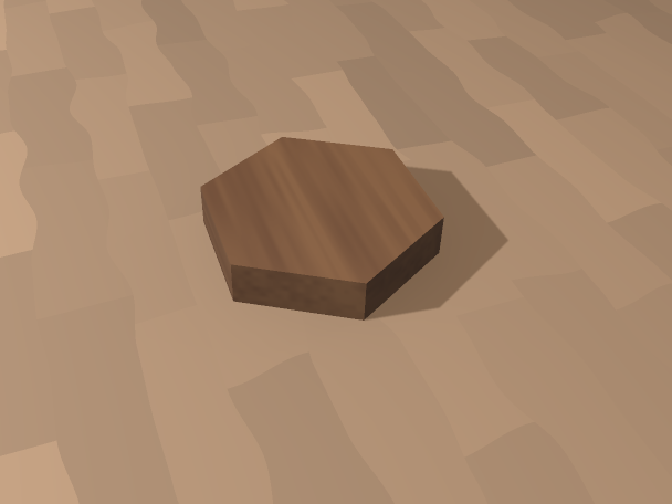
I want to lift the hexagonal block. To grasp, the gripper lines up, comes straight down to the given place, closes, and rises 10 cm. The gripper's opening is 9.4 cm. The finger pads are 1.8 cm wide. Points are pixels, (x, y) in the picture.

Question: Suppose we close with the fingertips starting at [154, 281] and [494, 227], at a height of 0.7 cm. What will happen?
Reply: It's held firmly, and lifts cleanly.
